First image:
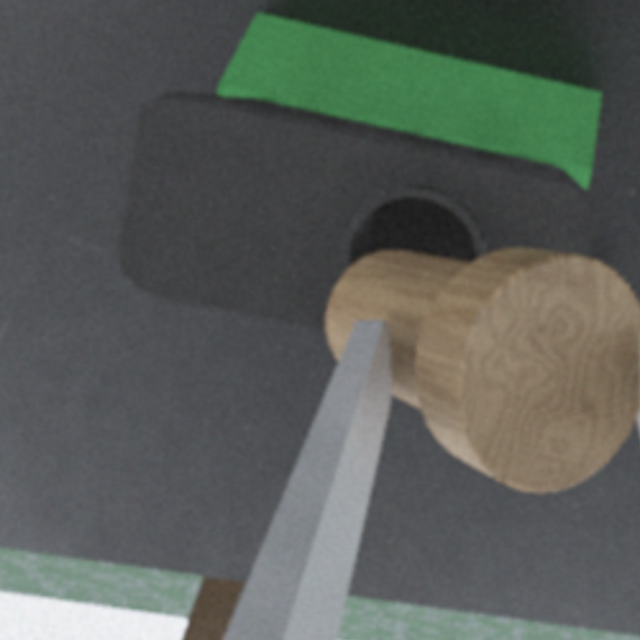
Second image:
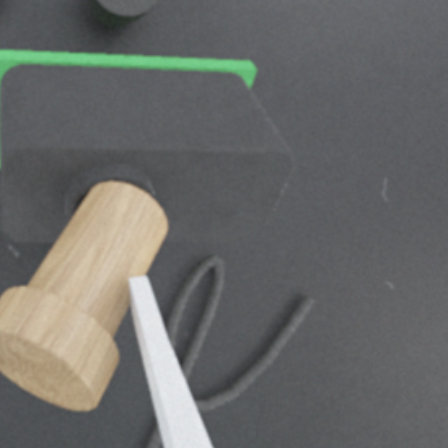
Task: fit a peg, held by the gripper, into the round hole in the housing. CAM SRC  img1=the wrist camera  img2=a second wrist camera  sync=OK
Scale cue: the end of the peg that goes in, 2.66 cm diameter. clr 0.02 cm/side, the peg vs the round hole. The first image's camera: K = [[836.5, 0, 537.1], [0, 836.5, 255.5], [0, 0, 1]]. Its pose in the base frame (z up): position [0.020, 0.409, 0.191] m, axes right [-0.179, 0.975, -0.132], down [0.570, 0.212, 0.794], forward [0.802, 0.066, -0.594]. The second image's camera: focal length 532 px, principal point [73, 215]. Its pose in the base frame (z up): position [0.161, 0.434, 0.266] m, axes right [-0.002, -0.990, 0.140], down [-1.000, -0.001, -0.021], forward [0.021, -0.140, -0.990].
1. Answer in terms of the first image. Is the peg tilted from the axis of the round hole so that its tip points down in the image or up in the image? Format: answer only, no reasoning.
Down
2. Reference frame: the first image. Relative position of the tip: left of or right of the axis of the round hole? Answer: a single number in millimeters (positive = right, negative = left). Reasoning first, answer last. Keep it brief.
Tip at [385, 315], round hole at [413, 261]
Gap along the axis ≈ 9.6 mm
Pushed straight in, it lands at [392, 304]
Its miss has a component of 21.8 px left
Scale that way ≈ 4.76 px/mm
Offset = 21.8 / 4.76 = 4.6 mm
Final answer: -4.6
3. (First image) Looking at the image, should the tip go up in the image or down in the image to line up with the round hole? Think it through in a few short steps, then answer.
Tip at [385, 315], round hole at [413, 261]
Gap along the axis ≈ 9.6 mm
Pushed straight in, it lands at [392, 304]
Its miss has a component of 43.7 px down in the image
Scale that way ≈ 4.65 px/mm
Offset = 43.7 / 4.65 = 9.4 mm
Final answer: Up
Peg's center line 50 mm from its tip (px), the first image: [529, 362]
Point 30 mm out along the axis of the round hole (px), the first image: [393, 290]
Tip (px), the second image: [129, 210]
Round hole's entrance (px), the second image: [112, 212]
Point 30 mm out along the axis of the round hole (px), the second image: [127, 282]
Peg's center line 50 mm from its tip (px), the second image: [51, 342]
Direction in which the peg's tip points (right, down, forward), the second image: [0.46, -0.69, 0.56]
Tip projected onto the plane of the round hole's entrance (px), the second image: [124, 189]
